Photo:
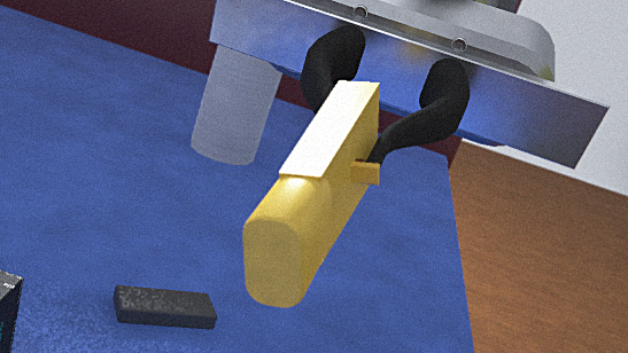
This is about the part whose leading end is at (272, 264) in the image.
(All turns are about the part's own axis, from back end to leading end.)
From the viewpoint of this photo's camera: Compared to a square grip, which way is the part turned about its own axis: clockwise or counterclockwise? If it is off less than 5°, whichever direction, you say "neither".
counterclockwise
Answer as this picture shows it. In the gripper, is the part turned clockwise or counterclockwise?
counterclockwise
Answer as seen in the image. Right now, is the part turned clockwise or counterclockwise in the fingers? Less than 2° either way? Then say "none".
counterclockwise
